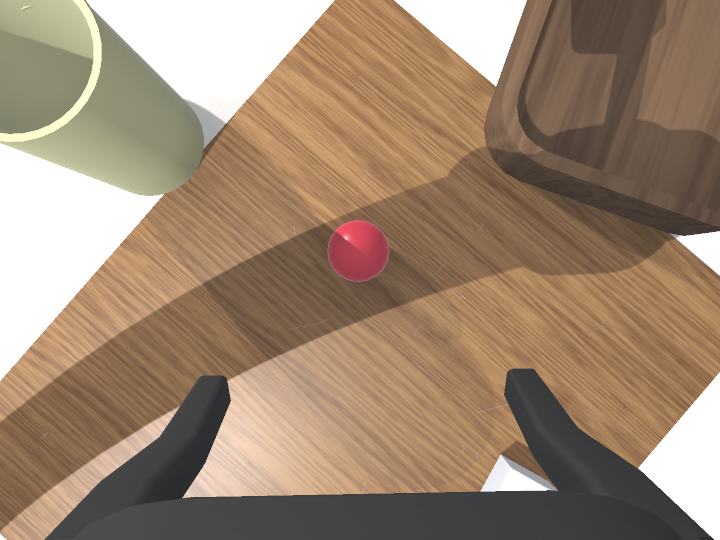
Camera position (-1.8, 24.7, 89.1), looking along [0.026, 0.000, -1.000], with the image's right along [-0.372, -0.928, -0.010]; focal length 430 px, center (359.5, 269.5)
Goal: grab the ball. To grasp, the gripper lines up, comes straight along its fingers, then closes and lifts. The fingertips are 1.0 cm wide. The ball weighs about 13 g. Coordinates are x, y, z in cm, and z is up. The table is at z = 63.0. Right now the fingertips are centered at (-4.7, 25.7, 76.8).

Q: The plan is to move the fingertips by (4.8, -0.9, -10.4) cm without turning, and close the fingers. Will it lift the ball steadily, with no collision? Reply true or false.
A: false

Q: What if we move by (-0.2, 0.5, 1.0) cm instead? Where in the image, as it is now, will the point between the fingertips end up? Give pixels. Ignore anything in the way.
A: (353, 412)

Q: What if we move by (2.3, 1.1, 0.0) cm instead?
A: (301, 326)

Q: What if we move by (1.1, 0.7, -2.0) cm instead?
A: (334, 348)

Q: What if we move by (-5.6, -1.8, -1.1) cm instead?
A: (490, 528)
